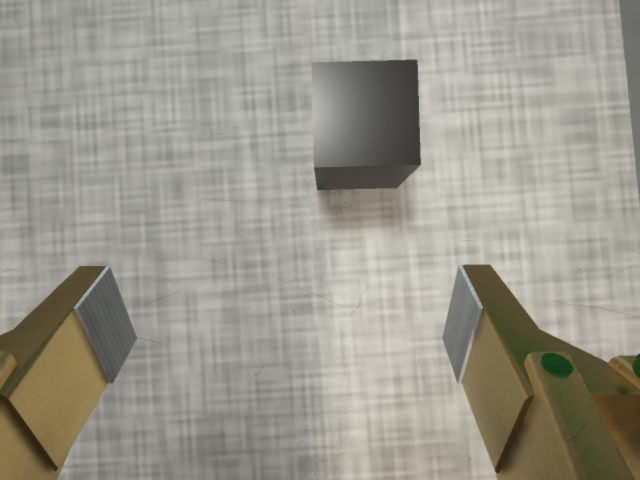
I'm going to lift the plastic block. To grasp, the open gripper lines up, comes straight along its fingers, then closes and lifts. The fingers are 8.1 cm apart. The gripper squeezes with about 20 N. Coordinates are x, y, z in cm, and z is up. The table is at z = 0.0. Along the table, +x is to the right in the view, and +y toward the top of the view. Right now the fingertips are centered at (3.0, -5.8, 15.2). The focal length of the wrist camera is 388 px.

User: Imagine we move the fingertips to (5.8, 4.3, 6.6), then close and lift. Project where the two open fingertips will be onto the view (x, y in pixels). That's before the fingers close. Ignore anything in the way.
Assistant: (280, 72) and (448, 70)

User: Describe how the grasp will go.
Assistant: It's held firmly, and lifts cleanly.
